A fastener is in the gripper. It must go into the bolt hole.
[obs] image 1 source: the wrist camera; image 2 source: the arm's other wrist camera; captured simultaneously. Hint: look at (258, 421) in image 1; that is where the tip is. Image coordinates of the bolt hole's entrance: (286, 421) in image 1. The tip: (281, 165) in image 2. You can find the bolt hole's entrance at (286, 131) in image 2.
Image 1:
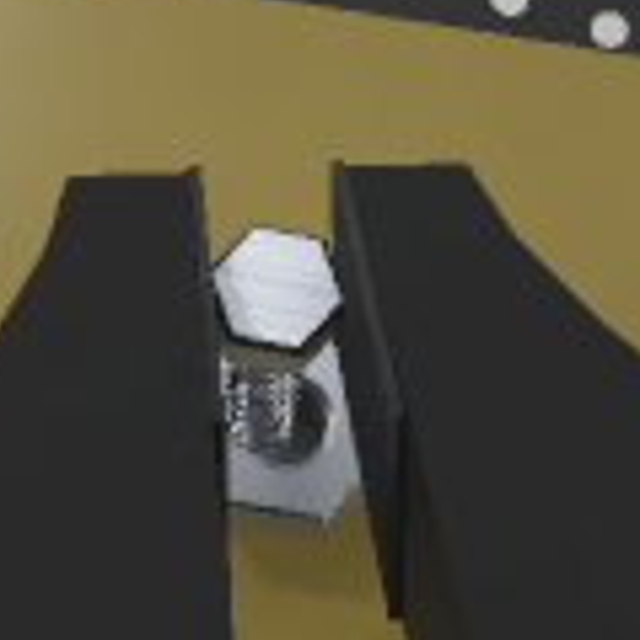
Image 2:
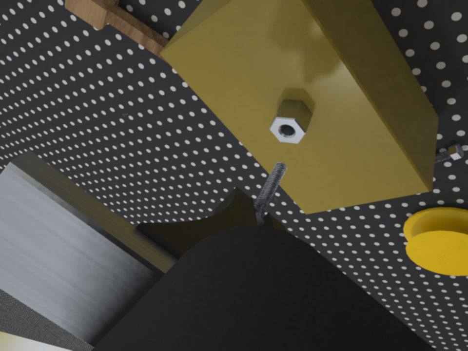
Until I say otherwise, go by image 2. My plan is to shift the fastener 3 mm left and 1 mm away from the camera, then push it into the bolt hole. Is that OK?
Not yet. Swing the fastener's tail end 5° right and 4° toward the camera, pivoting on its tip. Then make that move, and push it straight in.
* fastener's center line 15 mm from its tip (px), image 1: (268, 347)
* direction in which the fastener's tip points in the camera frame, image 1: [0.00, 0.41, 0.91]
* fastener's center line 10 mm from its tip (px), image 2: (269, 188)
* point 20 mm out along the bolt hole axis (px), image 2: (269, 172)
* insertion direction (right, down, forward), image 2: [0.35, -0.73, 0.59]
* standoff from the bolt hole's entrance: 17 mm
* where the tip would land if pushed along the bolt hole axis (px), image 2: (295, 131)
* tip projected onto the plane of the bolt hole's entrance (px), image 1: (261, 462)
